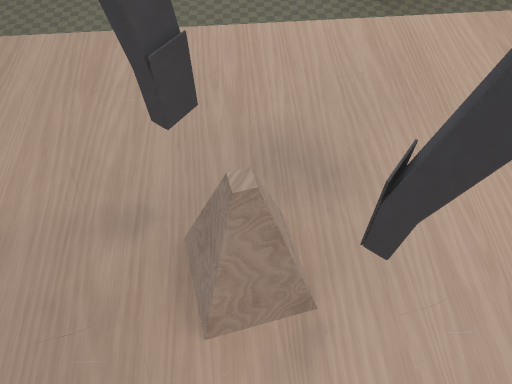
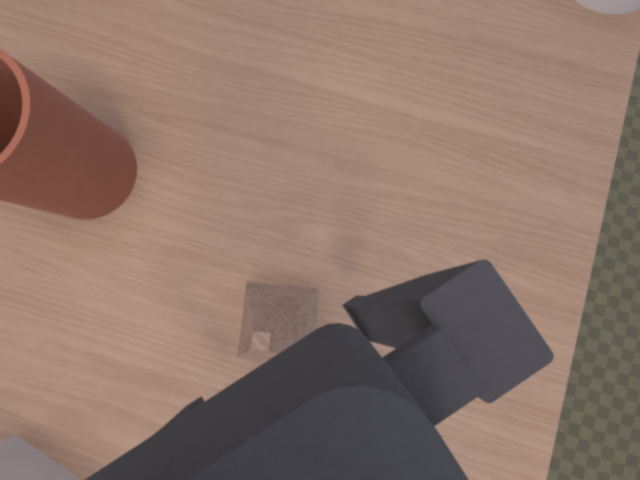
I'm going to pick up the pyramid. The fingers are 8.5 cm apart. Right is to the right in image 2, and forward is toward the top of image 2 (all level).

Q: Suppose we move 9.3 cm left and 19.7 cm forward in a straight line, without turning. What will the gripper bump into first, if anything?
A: The mug
